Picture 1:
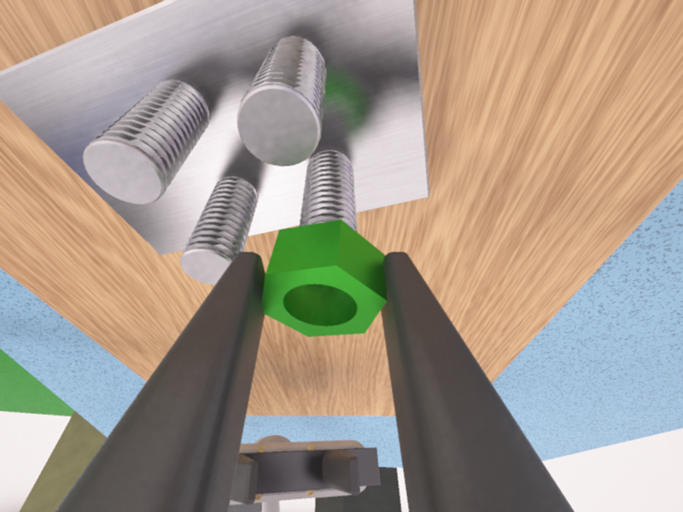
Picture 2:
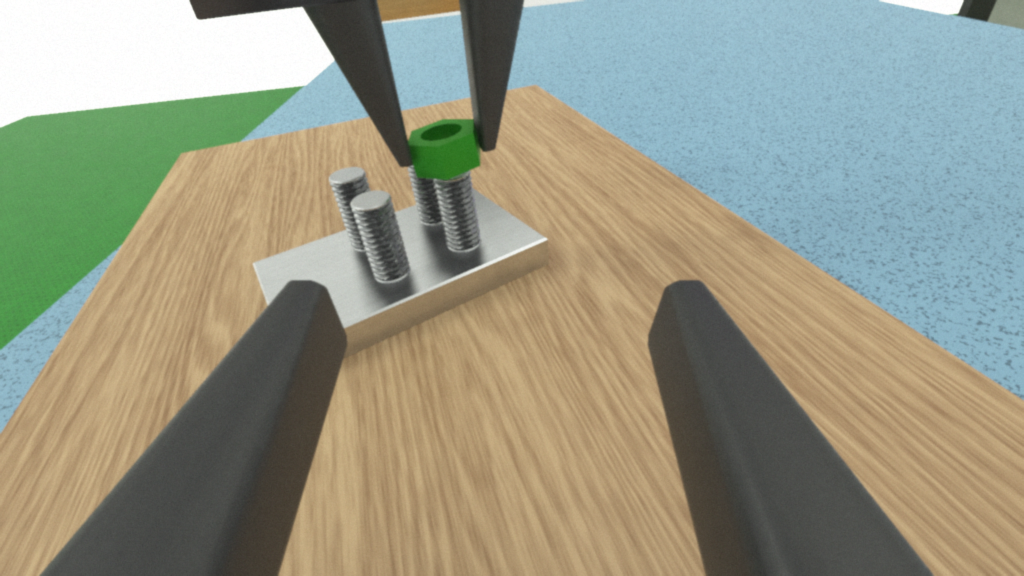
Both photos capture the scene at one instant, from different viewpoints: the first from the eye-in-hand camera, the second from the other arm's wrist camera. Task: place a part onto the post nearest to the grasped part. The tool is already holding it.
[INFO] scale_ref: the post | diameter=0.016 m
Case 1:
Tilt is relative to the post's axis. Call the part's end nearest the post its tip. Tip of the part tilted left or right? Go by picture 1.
Right

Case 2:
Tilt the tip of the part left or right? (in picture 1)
Left

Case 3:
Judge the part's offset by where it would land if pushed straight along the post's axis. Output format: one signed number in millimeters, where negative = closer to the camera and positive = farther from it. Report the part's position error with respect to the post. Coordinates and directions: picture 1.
2

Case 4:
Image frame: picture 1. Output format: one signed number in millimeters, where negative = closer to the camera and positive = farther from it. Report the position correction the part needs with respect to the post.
-2
